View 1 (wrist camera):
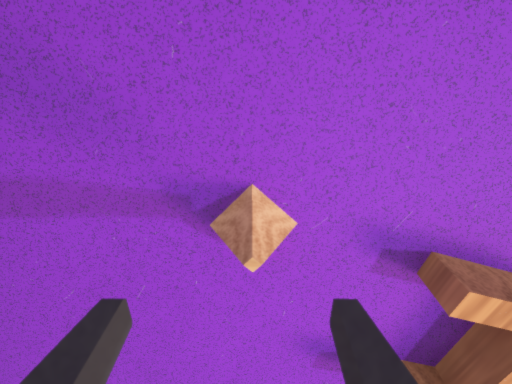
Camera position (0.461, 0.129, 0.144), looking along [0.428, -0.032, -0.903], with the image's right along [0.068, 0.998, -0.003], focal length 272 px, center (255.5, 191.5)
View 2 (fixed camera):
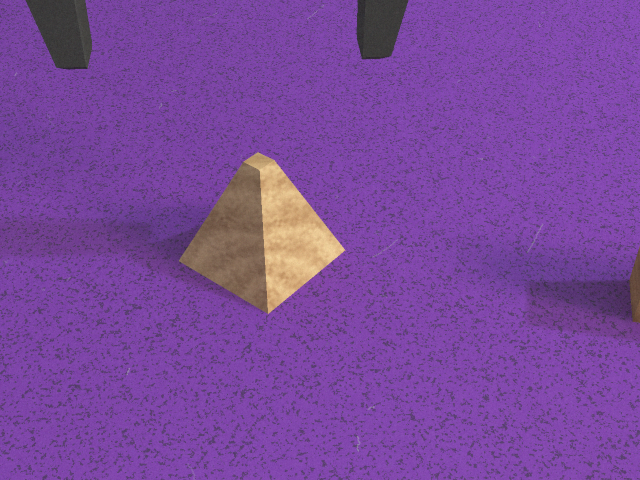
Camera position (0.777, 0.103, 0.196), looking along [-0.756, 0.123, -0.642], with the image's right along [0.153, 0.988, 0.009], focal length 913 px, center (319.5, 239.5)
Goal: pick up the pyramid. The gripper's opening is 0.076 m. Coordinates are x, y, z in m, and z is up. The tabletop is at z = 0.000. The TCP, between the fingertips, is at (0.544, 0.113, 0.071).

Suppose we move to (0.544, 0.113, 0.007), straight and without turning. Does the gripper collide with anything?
No

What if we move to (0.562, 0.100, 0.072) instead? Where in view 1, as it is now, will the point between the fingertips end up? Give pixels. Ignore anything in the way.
(202, 346)

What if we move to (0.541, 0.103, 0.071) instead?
(201, 306)
